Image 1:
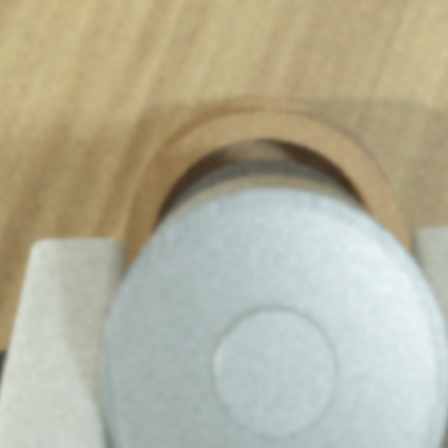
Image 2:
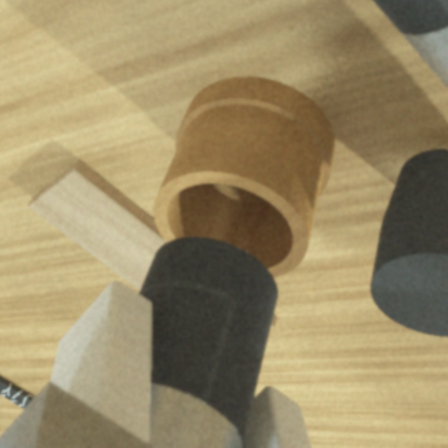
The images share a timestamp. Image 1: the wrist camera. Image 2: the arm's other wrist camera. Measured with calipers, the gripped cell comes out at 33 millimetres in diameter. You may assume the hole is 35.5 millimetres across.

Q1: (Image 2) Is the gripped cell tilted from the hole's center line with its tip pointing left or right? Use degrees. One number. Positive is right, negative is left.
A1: 0

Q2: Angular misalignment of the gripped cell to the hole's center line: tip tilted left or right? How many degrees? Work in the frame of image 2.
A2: 0 degrees

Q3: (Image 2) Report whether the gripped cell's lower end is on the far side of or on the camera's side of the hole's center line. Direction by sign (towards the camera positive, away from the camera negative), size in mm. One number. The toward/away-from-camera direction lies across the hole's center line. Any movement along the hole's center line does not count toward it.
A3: 1.0

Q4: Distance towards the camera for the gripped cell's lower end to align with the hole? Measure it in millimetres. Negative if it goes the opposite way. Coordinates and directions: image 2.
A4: -1.0

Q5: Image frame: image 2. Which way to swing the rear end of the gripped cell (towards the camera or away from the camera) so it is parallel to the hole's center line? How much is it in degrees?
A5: 0 degrees
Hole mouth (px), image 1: (265, 258)
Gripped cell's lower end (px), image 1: (266, 281)
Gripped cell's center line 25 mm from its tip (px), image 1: (269, 309)
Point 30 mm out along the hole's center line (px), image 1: (267, 285)
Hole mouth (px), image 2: (228, 229)
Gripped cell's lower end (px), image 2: (214, 279)
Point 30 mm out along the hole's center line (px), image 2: (198, 321)
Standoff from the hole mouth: 17.5 mm
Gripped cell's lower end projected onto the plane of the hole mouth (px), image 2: (230, 227)
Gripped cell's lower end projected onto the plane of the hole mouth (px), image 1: (265, 265)
